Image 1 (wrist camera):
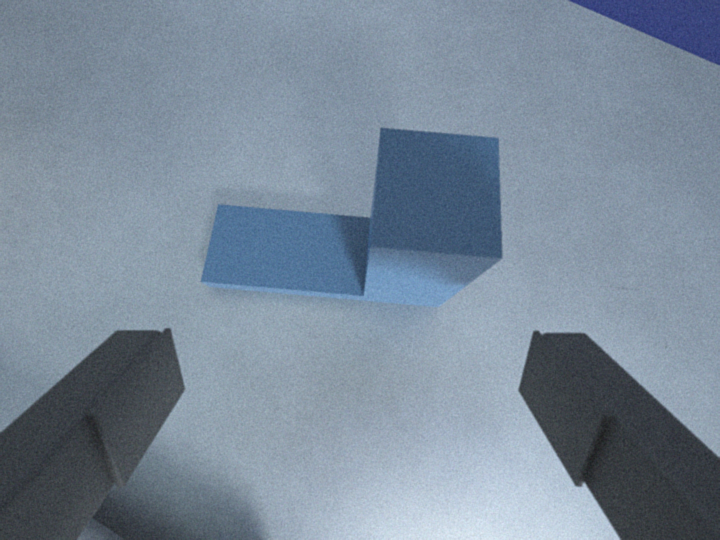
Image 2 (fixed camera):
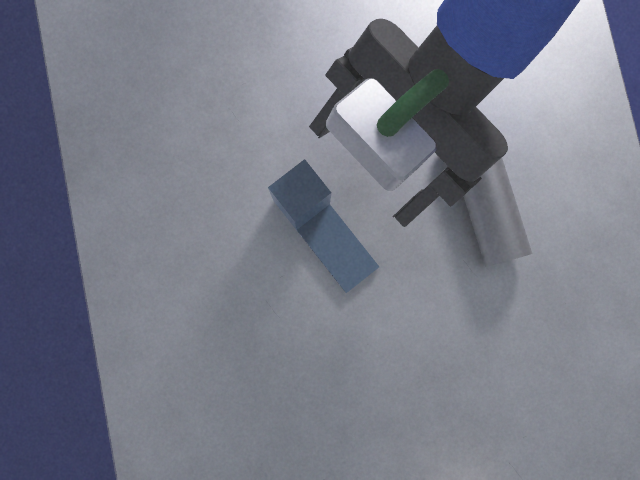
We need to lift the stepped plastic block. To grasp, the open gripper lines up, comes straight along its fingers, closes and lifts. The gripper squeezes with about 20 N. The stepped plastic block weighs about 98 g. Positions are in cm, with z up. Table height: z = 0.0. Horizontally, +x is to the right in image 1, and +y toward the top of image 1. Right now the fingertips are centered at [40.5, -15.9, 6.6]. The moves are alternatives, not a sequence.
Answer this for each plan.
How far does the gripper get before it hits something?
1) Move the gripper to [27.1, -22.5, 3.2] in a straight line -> About 9.5 cm
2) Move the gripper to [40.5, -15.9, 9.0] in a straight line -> All the way
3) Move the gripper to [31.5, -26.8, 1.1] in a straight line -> About 7.0 cm
